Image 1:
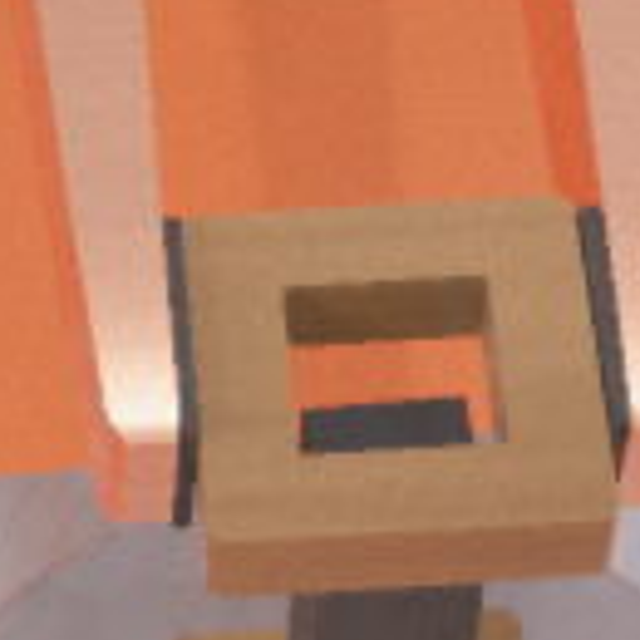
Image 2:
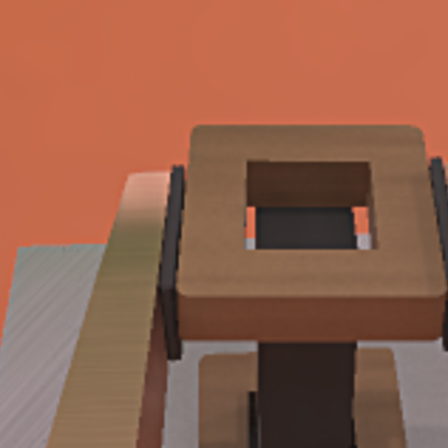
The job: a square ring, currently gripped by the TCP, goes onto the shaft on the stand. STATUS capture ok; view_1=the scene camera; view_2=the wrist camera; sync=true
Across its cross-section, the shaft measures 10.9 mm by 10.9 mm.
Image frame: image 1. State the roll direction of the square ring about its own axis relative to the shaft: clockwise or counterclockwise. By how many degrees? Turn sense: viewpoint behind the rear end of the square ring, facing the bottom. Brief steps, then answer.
Across its bottom, its midline runs from (191, 436) to (586, 412)
Matched to the shaft, that would run from (192, 443) to (585, 406)
So it's rolled about 2° clockwise
=> 2 degrees clockwise

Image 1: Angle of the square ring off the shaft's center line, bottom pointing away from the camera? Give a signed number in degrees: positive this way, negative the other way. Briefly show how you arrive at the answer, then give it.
If it were straight, the square ring would be seen about 39° from end-on
It's seen about 36° from end-on
Its rear end leans 39 - 36 = 3° closer to the camera, so its bottom points farther from the camera
=> +3

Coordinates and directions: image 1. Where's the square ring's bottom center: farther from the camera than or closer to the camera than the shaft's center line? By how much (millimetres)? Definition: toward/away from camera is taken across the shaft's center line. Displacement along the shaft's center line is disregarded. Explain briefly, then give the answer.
Image 1: bottom at (389, 424), shaft at (395, 466)
Image 2: bottom at (308, 249), shaft at (306, 235)
Let g be the gap along the axis, d the offset away from image 1's camera, and s the offset to the right in image 1
s ≈ -0.6 mm
In image 1 it looks 2.7 mm out along the axis: 0.62 g + 0.79 d = 2.7
In image 2 it looks -1.4 mm out along the axis: 0.69 g - 0.71 d + 0.1 s = -1.4
Solving: g = 0.9 mm, d = 2.7 mm
=> 2.7 mm farther
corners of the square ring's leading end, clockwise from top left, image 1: (177, 279), (563, 255), (611, 577), (207, 602)
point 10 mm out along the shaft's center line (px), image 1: (404, 369)
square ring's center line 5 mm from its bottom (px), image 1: (393, 378)
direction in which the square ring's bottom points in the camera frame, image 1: [0.02, 0.50, 0.87]
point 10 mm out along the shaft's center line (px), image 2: (307, 167)
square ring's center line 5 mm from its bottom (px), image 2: (309, 214)
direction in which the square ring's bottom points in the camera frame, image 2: [-0.03, 0.84, 0.54]
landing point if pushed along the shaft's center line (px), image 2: (308, 255)
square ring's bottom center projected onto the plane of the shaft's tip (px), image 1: (388, 432)

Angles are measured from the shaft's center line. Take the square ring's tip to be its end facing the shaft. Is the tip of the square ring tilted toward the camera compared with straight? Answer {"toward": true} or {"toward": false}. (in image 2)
{"toward": true}
